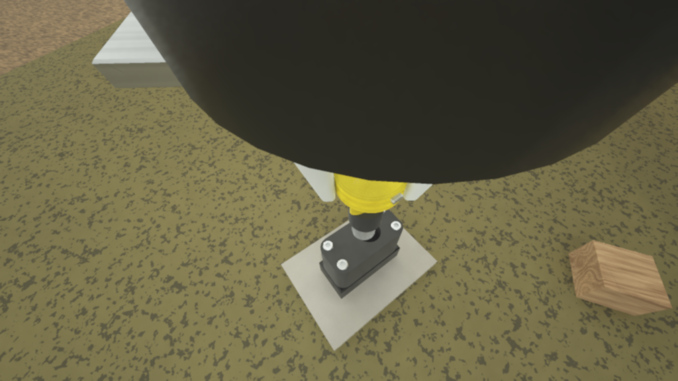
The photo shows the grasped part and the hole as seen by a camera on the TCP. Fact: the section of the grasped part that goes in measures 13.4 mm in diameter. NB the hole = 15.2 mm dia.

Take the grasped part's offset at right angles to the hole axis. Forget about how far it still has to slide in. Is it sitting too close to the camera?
Yes
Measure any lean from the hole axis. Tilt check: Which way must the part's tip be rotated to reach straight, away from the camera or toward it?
The tip must be rotated 4° toward the camera.
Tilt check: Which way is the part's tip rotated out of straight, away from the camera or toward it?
The tip is rotated 4° away from the camera.
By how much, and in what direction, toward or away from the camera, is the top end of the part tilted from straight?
4° toward the camera
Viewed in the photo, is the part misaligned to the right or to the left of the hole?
Left
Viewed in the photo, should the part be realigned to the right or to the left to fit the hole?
Right
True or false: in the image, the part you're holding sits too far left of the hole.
True
